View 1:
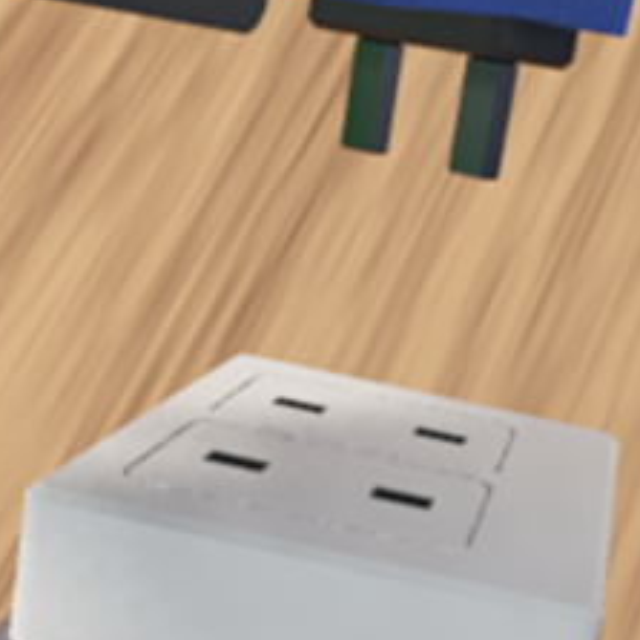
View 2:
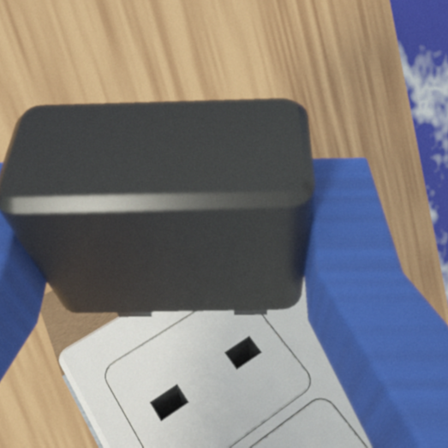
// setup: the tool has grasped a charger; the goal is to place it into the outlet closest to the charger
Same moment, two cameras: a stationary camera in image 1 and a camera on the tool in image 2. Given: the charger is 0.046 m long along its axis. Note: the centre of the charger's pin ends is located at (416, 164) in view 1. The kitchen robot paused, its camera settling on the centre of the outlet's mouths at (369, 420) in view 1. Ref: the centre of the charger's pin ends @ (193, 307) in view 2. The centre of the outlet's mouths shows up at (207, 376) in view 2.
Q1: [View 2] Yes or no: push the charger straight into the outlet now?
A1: No. Turn the charger 35° counterclockwise, as seen from its tail end. Then guide it straight in.
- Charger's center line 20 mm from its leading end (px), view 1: (439, 20)
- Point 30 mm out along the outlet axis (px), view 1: (405, 223)
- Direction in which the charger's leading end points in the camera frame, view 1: [-0.17, 0.95, 0.28]
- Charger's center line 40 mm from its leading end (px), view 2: (162, 175)
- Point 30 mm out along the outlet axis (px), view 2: (197, 326)
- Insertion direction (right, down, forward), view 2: [0.02, 0.58, 0.81]
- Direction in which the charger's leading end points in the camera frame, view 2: [0.04, 0.58, 0.82]
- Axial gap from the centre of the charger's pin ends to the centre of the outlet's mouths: 38.6 mm
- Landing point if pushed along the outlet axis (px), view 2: (206, 376)
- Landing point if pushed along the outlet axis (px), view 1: (369, 420)
